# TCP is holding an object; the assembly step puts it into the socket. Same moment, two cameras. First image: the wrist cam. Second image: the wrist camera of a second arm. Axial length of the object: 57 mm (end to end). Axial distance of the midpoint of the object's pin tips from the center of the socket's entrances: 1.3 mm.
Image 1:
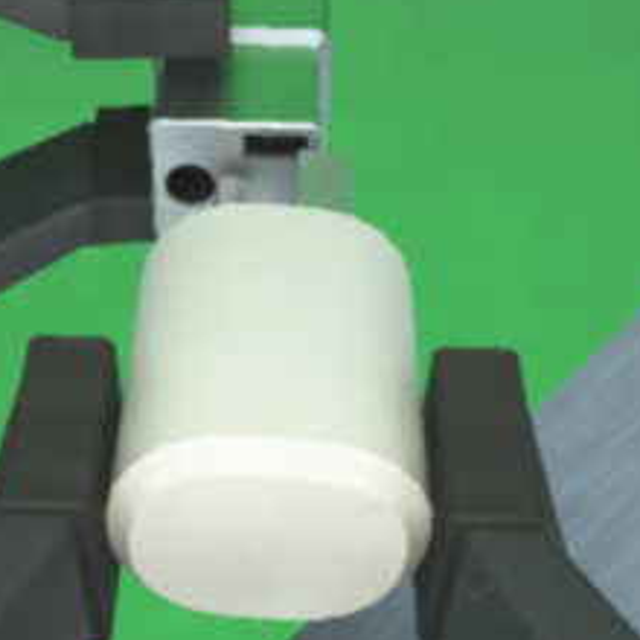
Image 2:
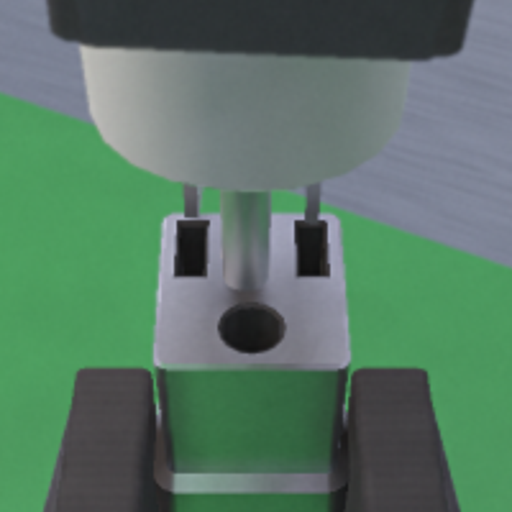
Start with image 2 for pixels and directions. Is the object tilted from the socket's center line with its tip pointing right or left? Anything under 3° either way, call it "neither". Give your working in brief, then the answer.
Tip at [250, 236]
20 mm back along its center line: [250, 75]
If it were straight, that would be at [250, 75]
The difference has a component of 0.0 px right
At about 11.15 px/mm, that's 0.0 / 11.15 = 0.0 mm
Its tail end leans asin(0.0 / 20) = 0° that way
Final answer: neither

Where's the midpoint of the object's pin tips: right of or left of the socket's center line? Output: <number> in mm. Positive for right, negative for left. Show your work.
Tip at [250, 236], socket at [251, 284]
Gap along the axis ≈ 1.3 mm
Pushed straight in, it lands at [250, 244]
Its miss has a component of 1.5 px left
Scale that way ≈ 9.58 px/mm
Offset = 1.5 / 9.58 = 0.2 mm
Final answer: -0.2

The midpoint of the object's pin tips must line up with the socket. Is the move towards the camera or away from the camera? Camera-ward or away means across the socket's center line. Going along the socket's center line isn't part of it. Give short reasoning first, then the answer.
Image 2: tip at [250, 236], socket at [251, 284]
Image 1: tip at [278, 192], socket at [234, 186]
Let g be the gap along the axis, d the offset away from image 2's camera, and s the offset to the right in image 2
s ≈ -0.2 mm
In image 2 it looks 5.0 mm out along the axis: 0.68 g + 0.73 d = 5.0
In image 1 it looks 5.6 mm across the axis (right is positive): 1.0 d + 0.06 s = 5.6
Solving: g = 1.3 mm, d = 5.6 mm
Final answer: towards

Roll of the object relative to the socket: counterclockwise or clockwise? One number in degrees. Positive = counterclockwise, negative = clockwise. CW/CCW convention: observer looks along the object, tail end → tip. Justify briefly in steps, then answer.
Across its tip, its midline runs from [183, 232] to [317, 239]
Matched to the socket, that would run from [182, 236] to [317, 236]
So it's rolled about 4° clockwise
Final answer: -4
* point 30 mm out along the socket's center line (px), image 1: [223, 347]
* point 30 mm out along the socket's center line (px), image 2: [251, 26]
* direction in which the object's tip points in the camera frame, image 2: [0.00, 0.60, 0.80]
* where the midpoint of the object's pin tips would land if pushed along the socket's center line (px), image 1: [278, 186]
